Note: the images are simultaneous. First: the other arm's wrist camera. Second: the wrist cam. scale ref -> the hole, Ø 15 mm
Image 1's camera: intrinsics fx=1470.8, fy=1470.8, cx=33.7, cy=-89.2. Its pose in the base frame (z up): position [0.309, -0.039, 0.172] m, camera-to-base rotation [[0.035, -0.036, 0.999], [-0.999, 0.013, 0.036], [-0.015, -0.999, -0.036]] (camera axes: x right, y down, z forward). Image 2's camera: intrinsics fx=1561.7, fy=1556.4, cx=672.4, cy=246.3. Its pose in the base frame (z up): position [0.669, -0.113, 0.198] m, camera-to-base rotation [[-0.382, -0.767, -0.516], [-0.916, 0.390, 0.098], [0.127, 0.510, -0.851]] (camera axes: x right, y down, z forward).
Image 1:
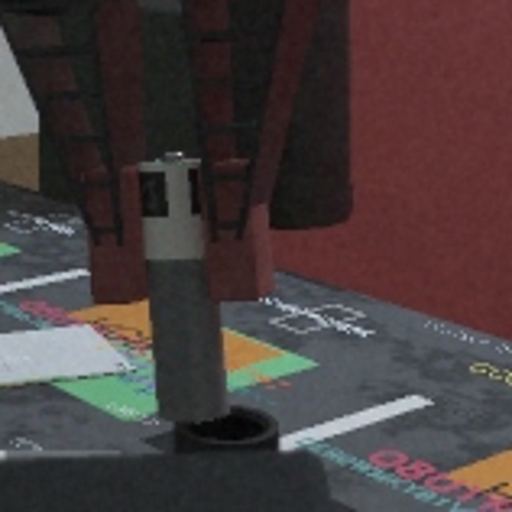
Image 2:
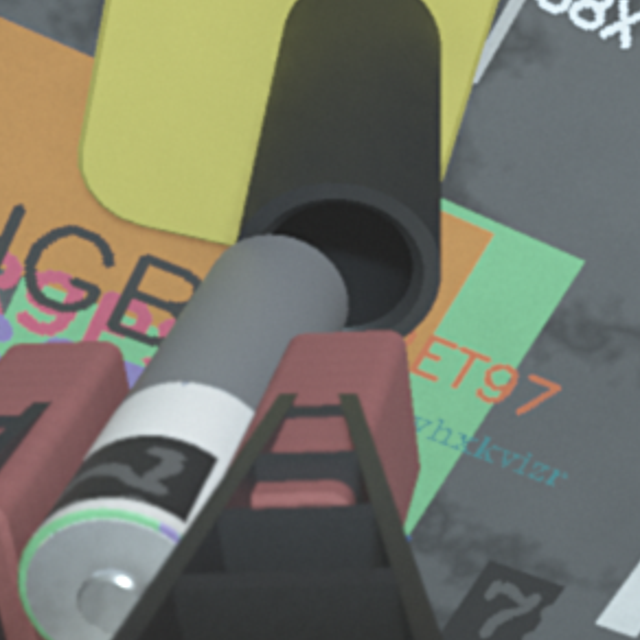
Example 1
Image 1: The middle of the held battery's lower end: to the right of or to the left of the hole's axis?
Left
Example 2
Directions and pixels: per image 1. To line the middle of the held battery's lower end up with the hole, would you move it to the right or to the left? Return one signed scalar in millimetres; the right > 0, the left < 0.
6
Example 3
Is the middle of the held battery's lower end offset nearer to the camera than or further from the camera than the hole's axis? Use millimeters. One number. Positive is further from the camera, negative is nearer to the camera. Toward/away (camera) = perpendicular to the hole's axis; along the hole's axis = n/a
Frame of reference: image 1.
0
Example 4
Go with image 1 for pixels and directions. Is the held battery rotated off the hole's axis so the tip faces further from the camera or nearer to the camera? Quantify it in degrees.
Nearer, 9.5°
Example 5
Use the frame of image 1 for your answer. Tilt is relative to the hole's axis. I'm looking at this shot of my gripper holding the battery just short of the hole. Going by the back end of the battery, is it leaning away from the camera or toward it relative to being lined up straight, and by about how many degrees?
Away from the camera, 9.5°
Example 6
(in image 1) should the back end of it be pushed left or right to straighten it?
right
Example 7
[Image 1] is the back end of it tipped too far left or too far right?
left
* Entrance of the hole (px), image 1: (226, 423)
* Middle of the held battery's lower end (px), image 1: (193, 415)
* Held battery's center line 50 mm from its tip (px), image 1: (172, 161)
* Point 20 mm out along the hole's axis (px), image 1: (225, 323)
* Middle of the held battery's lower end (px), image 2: (277, 298)
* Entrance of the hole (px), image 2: (338, 272)
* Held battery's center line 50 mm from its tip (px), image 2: (116, 595)
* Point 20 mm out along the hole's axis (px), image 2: (325, 388)
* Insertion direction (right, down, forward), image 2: [-0.13, -0.51, 0.85]
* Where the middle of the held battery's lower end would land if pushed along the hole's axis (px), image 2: (278, 291)
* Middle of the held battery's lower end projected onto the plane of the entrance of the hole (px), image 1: (193, 422)
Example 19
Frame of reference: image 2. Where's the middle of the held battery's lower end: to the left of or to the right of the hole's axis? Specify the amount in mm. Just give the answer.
Left, 6 mm
